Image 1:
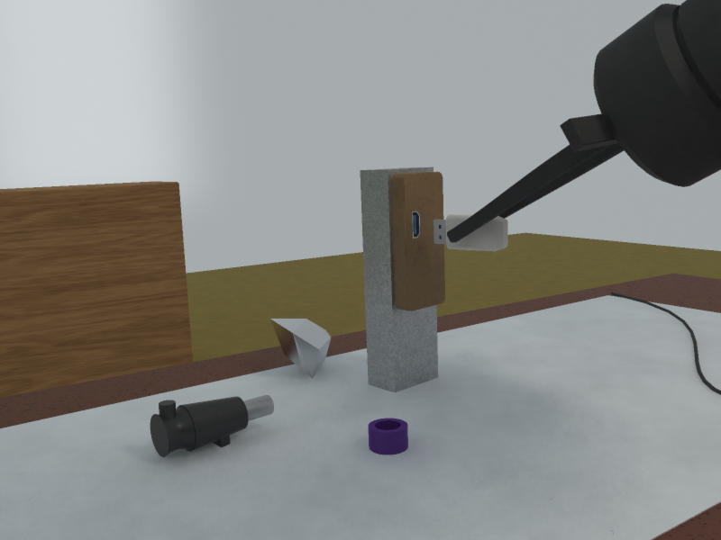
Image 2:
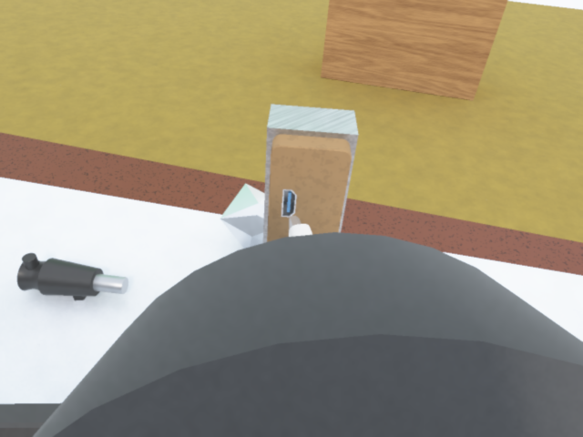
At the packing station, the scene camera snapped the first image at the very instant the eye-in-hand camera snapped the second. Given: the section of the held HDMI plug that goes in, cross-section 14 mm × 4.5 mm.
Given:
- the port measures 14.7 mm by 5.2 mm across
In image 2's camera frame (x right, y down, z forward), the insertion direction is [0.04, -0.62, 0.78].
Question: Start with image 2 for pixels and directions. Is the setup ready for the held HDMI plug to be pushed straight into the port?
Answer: No. Swing the held HDMI plug's back end 15 deg to the left, pivoting on its tip. Turn it 2 deg clockwise, as seen from its back end. Move the held HDMI plug 3 mm to the left and 4 mm nearer to the camera. Then guide it straight in.
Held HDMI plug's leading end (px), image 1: (435, 231)
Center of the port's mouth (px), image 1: (416, 224)
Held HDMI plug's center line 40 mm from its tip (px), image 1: (499, 233)
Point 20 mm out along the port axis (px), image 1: (441, 226)
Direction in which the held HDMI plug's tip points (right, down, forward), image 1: [-0.84, -0.06, 0.53]
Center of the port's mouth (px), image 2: (288, 203)
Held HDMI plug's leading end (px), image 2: (293, 227)
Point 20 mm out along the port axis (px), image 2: (286, 231)
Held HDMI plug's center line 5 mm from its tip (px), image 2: (296, 234)
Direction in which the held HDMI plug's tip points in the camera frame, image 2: [-0.22, -0.63, 0.75]
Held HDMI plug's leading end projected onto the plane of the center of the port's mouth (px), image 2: (294, 210)
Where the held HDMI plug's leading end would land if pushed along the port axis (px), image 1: (419, 230)
